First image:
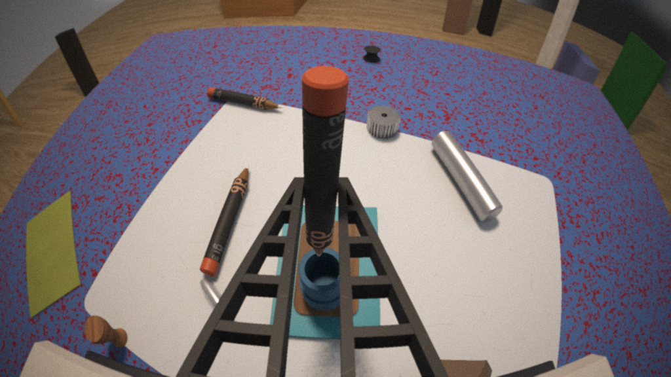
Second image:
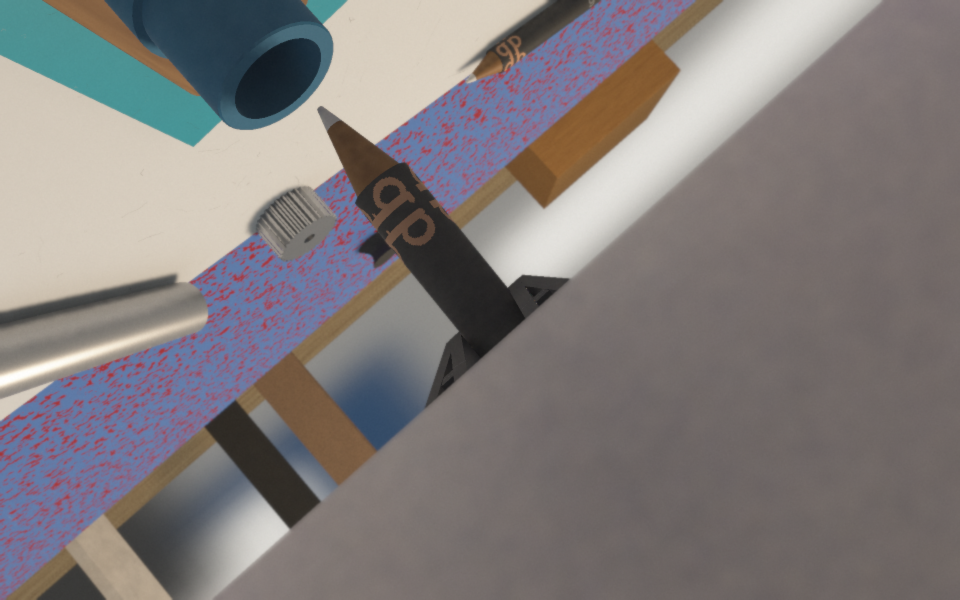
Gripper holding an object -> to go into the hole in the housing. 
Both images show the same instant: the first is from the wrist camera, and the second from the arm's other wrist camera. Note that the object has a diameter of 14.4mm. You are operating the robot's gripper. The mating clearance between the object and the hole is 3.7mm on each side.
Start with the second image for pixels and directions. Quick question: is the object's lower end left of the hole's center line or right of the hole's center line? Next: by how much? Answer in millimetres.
Right, 2.4 mm
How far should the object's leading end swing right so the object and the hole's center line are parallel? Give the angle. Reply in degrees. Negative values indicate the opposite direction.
-3
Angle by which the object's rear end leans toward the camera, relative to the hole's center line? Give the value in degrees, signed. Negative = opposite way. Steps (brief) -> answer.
If it were straight, the object would be seen about 64° from end-on
It's seen about 69° from end-on
Its rear end leans 69 - 64 = 5° away from the camera, so its leading end points toward the camera
=> -5
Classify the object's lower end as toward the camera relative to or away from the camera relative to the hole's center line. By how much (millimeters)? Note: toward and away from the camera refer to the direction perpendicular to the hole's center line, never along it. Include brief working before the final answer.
The second image: leading end at (319, 108), hole at (279, 80)
The first image: leading end at (318, 255), hole at (322, 268)
Let g be the gap along the axis, d the offset away from the second image's camera, and s the offset to the right in the second image
s ≈ 2.4 mm
In the second image it looks 9.3 mm out along the axis: 0.87 g + 0.49 d = 9.3
In the first image it looks 8.0 mm out along the axis: 0.35 g + 0.92 d + 0.18 s = 8.0
Solving: g = 7.7 mm, d = 5.3 mm
=> Away, 5.3 mm
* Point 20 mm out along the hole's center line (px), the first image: (321, 255)
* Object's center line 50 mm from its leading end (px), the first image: (320, 204)
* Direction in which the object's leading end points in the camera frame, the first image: [-0.05, 0.66, 0.75]
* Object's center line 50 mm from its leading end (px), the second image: (464, 286)
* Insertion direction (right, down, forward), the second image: [-0.66, -0.74, 0.07]
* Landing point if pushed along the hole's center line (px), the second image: (296, 82)
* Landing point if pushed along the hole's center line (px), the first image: (319, 260)
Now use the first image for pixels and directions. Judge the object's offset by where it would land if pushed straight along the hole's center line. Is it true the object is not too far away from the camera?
No
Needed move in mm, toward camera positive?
5.7 mm
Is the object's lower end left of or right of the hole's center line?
Left
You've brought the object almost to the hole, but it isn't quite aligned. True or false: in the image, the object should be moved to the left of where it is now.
False
